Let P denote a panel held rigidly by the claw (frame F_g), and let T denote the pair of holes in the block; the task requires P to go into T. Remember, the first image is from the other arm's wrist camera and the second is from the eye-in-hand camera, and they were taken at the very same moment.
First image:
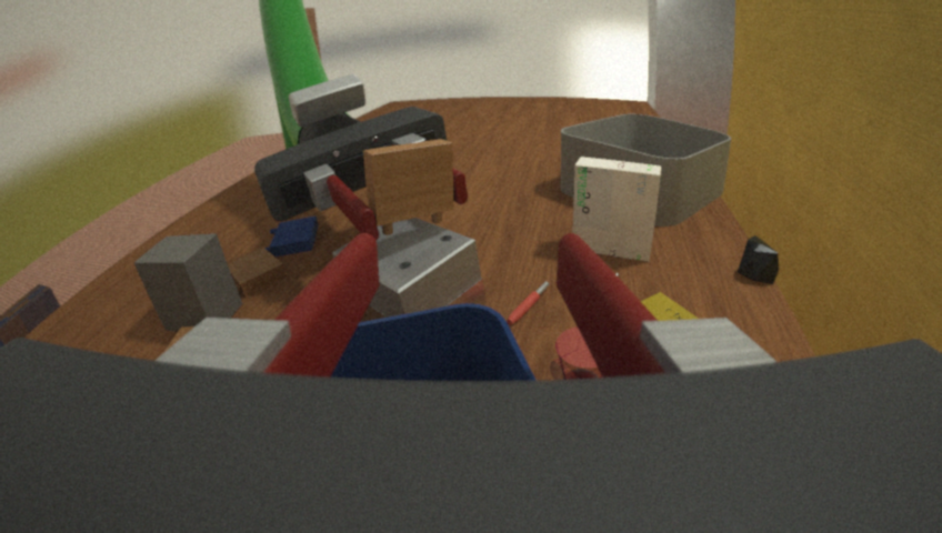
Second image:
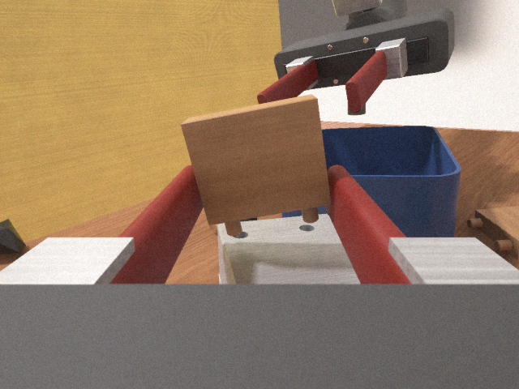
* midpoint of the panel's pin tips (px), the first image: (412, 227)
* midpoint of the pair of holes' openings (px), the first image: (426, 251)
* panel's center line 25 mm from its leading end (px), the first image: (410, 189)
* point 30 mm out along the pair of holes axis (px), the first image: (415, 208)
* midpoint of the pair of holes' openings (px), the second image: (274, 231)
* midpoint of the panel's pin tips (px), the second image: (272, 226)
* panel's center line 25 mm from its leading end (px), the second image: (262, 173)
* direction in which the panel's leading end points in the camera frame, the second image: [0.18, 0.92, 0.36]
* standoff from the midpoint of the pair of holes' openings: 10.0 mm
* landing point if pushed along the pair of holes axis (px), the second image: (272, 246)
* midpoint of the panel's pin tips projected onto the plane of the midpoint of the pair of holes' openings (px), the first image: (416, 240)
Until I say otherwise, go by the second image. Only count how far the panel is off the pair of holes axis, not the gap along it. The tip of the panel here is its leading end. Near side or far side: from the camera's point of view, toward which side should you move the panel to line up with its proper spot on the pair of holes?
Far side
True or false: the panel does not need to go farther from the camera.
False
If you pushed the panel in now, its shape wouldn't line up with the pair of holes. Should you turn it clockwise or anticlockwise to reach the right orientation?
Turn it anticlockwise.
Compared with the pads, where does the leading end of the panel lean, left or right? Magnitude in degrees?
10.6 degrees right
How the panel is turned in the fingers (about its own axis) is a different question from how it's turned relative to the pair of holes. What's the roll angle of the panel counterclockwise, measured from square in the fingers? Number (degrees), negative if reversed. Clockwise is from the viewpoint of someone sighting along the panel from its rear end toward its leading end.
+0.2
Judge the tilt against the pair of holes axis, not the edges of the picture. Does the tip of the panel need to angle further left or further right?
Further left
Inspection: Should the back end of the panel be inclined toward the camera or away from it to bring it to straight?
The back end should be inclined 2.5° away from the camera.
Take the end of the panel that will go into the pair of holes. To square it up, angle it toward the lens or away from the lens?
Toward the lens
